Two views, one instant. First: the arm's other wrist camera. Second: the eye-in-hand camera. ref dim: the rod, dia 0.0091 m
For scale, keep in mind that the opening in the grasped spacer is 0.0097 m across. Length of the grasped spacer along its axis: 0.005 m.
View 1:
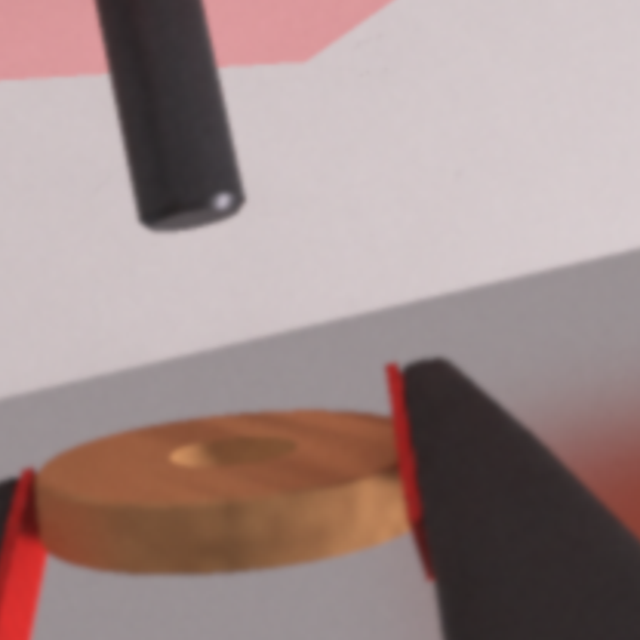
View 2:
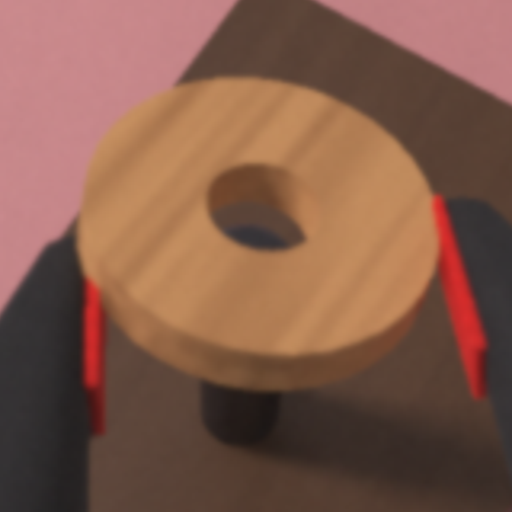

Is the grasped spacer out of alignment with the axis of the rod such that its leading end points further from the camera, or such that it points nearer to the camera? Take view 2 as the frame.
nearer

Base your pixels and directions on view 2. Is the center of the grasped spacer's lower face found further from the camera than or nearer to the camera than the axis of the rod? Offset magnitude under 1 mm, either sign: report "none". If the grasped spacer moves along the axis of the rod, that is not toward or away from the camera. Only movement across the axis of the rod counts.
nearer

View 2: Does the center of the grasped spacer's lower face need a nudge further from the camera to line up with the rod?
yes

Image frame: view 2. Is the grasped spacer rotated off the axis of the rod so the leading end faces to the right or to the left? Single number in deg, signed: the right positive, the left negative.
-6.9

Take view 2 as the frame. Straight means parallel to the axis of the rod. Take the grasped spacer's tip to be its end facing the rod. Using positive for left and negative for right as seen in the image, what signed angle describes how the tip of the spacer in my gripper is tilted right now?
6.9°

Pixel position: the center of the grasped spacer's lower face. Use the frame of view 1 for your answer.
(233, 451)

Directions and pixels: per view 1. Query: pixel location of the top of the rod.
(194, 220)

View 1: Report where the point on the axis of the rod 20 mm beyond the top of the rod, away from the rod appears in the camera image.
(244, 463)

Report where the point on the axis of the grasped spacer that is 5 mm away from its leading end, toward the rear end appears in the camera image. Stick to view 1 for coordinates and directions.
(239, 516)

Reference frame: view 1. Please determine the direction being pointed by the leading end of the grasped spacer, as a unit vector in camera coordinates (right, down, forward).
[-0.09, -1.00, -0.03]

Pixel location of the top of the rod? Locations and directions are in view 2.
(247, 263)

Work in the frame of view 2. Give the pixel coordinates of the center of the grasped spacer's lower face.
(253, 245)

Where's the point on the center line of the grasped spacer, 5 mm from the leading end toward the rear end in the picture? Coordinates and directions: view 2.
(263, 206)

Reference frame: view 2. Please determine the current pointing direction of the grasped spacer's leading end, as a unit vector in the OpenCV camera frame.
[-0.16, 0.73, 0.66]

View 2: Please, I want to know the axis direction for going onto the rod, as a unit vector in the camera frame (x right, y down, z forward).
[-0.03, 0.54, 0.84]

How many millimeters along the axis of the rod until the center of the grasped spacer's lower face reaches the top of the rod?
19 mm

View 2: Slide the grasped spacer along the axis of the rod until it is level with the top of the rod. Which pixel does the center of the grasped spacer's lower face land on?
(248, 333)

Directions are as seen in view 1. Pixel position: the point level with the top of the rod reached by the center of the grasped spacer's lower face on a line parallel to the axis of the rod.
(183, 205)

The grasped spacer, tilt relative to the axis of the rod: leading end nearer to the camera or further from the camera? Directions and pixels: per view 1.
nearer

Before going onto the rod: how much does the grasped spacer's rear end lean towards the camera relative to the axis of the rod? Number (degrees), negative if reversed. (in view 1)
-15.6
